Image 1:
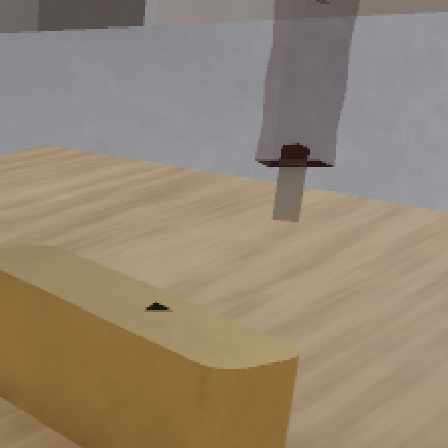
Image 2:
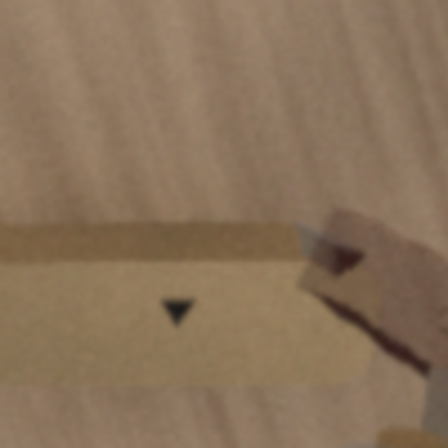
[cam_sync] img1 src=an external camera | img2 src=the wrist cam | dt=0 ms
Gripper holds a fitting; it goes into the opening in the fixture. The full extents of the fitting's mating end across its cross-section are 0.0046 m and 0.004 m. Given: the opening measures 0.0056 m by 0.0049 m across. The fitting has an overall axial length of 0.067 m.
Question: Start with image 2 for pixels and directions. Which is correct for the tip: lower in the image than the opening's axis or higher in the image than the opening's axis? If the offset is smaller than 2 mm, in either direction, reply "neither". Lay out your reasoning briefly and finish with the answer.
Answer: Tip at (308, 235), opening at (177, 309)
Gap along the axis ≈ 16.9 mm
Pushed straight in, it lands at (263, 207)
Its miss has a component of 102.9 px up in the image
Scale that way ≈ 6.22 px/mm
Offset = 102.9 / 6.22 = 16.5 mm
So: Higher
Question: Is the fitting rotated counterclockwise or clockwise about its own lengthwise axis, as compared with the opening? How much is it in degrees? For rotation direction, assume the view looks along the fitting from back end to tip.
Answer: Hard to tell from this view: somewhere between 26 deg clockwise and 1 deg counterclockwise. A closer look or another angle would help.
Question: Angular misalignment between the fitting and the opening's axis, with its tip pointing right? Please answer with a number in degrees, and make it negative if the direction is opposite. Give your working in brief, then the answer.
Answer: Tip at (308, 235)
30 mm back along its center line: (415, 302)
If it were straight, that would be at (416, 302)
The difference has a component of 1.9 px left
At about 8.94 px/mm, that's 1.9 / 8.94 = 0.2 mm
Its back end leans asin(0.2 / 30) = 0° that way
So: 0
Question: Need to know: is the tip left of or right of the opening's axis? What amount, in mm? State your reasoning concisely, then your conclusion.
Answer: Tip at (308, 235), opening at (177, 309)
Gap along the axis ≈ 16.9 mm
Pushed straight in, it lands at (263, 207)
Its miss has a component of 74.4 px right
Scale that way ≈ 6.52 px/mm
Offset = 74.4 / 6.52 = 11.4 mm
So: Right, 11.4 mm
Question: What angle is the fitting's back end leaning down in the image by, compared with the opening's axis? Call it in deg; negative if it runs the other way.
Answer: 0
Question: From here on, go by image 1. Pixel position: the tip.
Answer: (286, 219)
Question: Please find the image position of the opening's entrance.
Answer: (157, 307)
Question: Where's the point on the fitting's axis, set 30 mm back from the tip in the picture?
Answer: (312, 35)
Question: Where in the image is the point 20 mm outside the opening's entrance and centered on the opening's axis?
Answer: (169, 195)
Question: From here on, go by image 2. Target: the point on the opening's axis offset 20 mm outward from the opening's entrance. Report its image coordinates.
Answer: (220, 354)
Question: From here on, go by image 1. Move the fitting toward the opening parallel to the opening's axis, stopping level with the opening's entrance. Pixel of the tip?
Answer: (272, 314)
